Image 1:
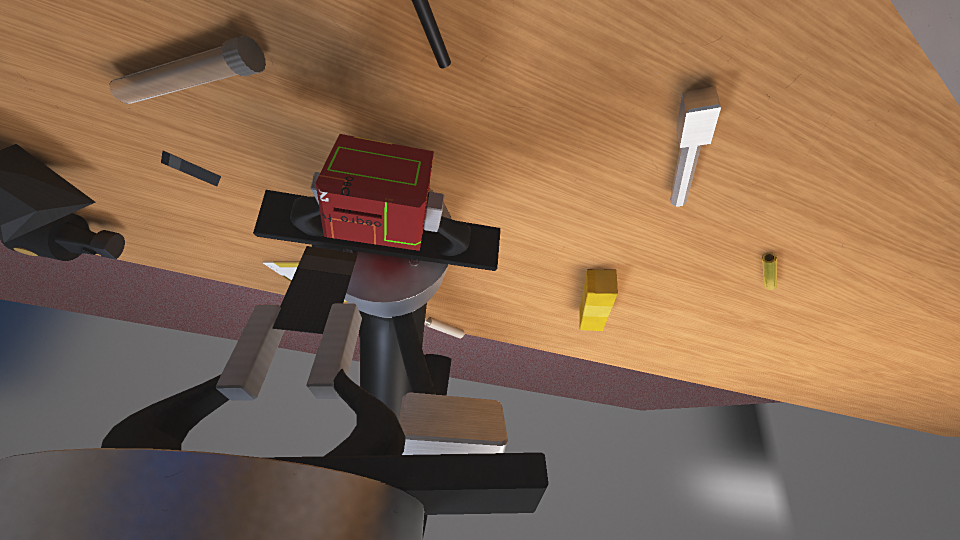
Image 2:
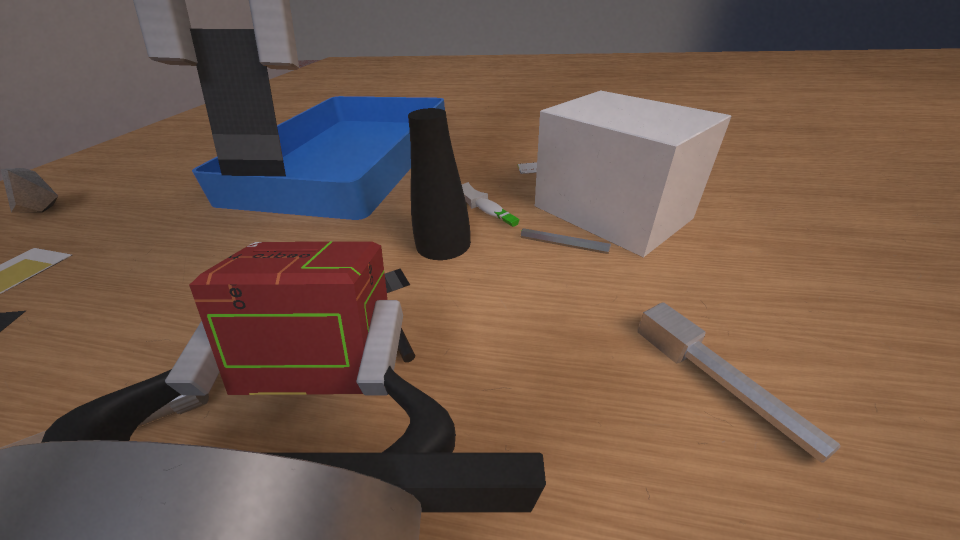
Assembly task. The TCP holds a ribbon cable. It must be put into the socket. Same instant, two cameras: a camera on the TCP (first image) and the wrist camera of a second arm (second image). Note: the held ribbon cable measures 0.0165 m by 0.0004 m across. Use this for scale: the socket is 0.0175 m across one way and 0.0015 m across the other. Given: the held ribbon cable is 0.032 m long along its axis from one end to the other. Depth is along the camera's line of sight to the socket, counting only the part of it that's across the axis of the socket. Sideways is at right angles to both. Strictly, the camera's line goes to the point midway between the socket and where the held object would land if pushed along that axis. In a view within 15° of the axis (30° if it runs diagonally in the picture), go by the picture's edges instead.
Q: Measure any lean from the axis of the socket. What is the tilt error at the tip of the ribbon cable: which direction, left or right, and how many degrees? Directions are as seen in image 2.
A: Left, 2°
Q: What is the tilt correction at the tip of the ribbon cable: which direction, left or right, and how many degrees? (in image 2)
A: Right, 2°
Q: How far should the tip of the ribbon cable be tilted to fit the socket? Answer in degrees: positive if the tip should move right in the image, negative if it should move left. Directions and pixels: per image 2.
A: +2°
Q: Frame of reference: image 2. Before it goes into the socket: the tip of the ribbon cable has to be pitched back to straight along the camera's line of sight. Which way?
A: Away from the lens
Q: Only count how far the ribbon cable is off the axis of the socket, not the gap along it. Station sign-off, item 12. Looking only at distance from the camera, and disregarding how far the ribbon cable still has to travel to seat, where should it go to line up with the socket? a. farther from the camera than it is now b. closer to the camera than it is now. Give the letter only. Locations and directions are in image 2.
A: b
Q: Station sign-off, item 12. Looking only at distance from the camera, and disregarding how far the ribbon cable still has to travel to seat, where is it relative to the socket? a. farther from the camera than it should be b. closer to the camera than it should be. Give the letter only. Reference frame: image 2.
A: a
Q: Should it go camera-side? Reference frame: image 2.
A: Yes.
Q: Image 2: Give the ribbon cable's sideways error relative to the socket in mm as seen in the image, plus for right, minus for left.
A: -3.0 mm
